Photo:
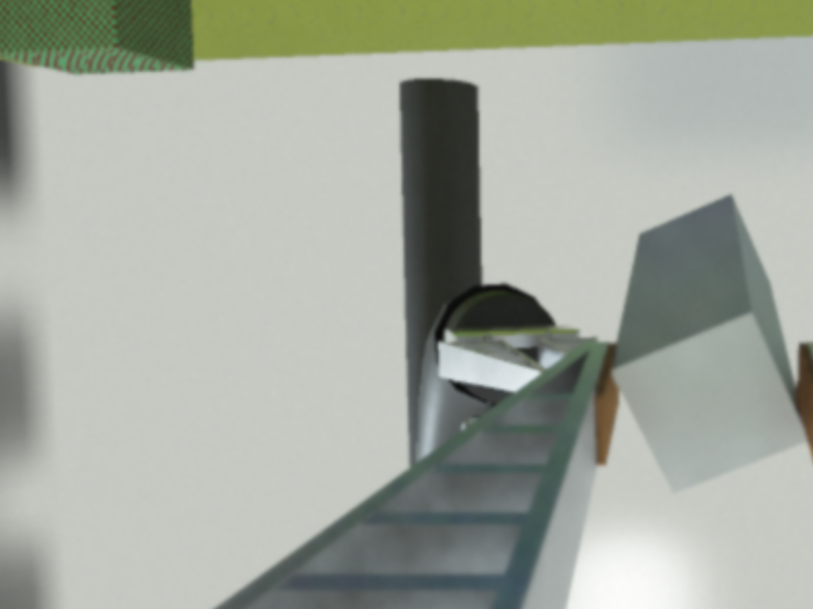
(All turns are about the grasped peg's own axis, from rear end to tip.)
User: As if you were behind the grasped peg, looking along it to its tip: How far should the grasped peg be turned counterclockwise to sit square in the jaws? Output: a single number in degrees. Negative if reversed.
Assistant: -24
